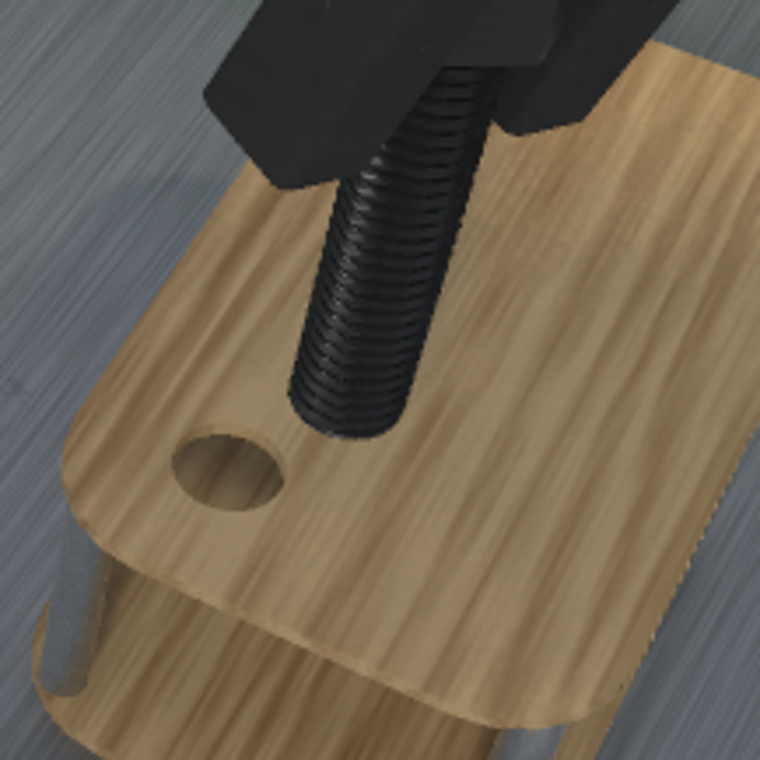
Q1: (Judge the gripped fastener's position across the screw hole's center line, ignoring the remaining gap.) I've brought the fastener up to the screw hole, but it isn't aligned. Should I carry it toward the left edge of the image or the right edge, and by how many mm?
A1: The left edge, 8 mm

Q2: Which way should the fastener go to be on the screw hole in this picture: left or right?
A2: left

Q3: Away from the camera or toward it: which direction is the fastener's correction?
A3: Away from the camera.

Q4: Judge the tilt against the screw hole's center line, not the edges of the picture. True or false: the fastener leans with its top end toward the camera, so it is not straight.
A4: False

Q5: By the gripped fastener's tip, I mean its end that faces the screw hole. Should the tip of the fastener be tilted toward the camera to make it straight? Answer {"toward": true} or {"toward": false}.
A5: {"toward": false}
